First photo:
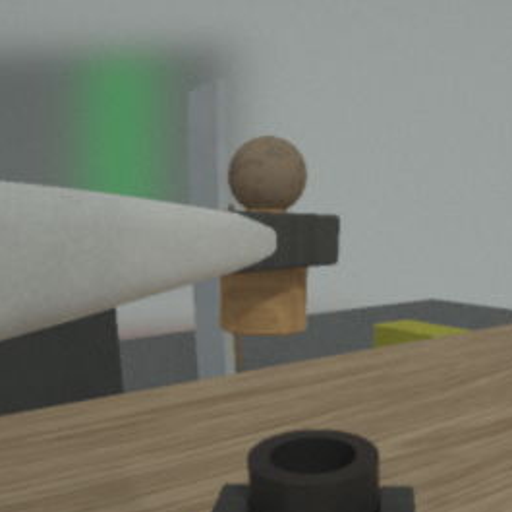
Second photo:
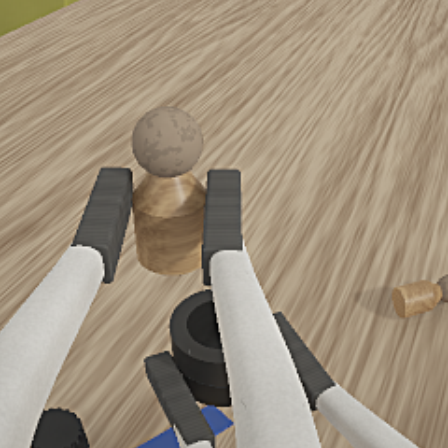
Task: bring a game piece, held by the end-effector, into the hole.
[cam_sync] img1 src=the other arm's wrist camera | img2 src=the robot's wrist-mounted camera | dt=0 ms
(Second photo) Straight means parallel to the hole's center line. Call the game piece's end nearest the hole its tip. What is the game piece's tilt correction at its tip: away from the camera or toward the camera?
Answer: The tip needs 5° away from the camera.

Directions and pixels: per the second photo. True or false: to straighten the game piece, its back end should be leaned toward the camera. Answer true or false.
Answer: true
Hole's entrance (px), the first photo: (312, 454)
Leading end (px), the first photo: (262, 328)
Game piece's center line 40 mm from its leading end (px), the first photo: (268, 154)
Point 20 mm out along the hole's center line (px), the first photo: (309, 374)
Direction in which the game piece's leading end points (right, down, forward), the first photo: [-0.05, 0.98, 0.20]
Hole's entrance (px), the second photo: (220, 323)
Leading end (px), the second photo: (173, 254)
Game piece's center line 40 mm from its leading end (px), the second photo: (166, 125)
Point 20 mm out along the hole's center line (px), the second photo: (219, 278)
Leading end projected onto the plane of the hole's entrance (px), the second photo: (179, 323)
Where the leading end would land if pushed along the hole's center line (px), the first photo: (269, 444)
